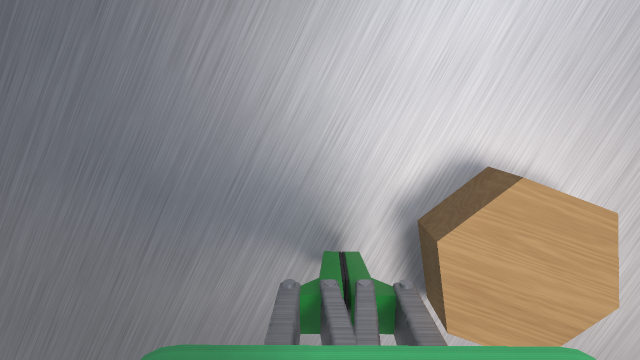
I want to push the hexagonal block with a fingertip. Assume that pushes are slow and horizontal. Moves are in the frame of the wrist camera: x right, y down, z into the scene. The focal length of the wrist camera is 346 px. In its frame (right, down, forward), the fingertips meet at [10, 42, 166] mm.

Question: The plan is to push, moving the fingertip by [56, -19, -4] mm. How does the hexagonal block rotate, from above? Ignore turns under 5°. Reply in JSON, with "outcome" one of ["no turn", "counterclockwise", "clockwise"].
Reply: {"outcome": "clockwise"}

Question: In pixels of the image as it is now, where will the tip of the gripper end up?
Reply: [460, 227]

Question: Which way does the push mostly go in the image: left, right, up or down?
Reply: right

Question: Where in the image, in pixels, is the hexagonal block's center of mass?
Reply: [510, 260]
